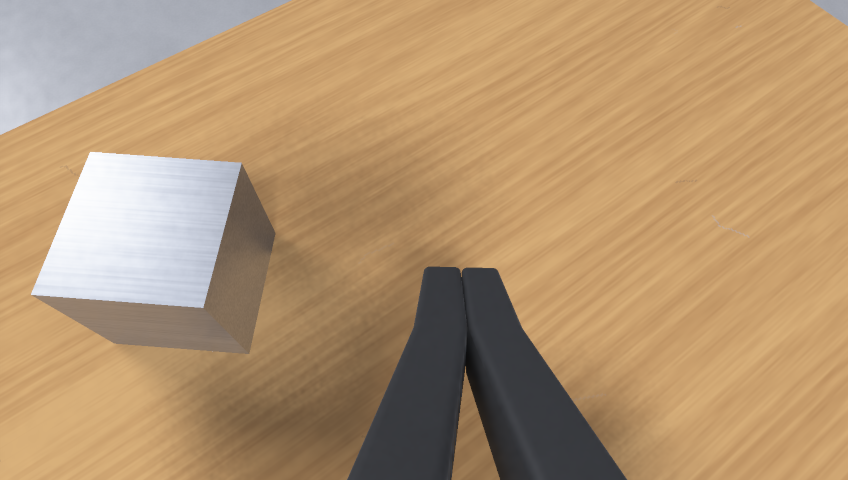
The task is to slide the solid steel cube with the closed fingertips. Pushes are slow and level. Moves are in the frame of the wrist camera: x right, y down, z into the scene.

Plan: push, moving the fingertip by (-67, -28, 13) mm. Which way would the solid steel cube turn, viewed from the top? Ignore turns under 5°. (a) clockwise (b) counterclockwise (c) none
b

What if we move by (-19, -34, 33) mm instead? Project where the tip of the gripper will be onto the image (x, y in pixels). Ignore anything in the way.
(387, 167)

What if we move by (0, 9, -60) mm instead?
(489, 399)
